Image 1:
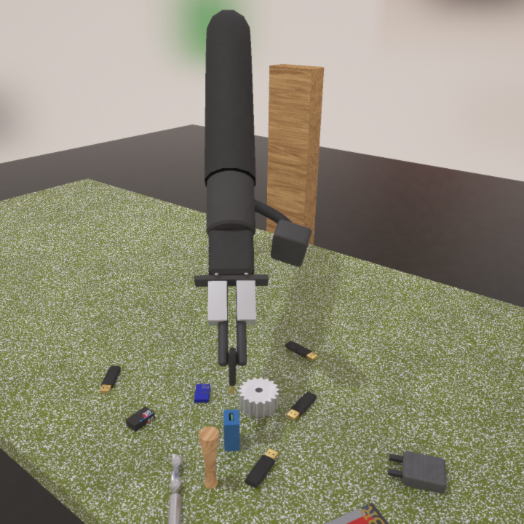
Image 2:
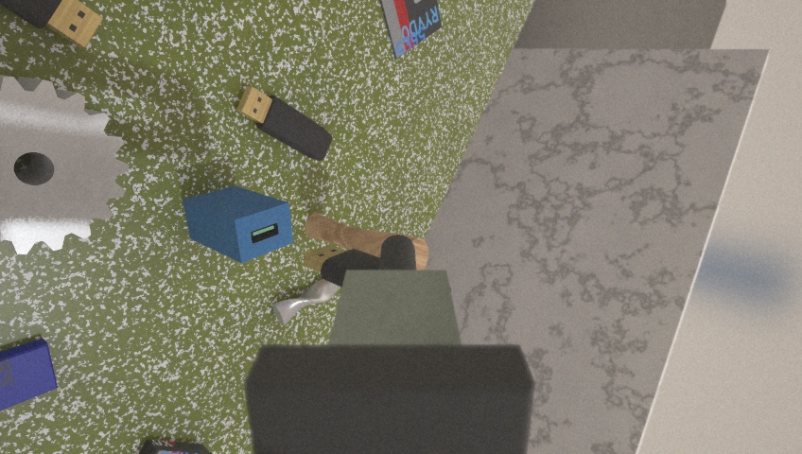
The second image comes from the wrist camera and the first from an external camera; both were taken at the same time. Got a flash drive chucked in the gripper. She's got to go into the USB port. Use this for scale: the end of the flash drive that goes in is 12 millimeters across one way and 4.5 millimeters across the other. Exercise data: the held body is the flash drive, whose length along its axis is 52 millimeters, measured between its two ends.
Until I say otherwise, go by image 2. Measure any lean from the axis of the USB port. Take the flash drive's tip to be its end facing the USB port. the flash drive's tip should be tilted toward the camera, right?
yes
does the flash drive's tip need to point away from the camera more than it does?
no
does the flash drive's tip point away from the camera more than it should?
yes
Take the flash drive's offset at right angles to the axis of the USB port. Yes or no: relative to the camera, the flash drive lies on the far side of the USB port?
No
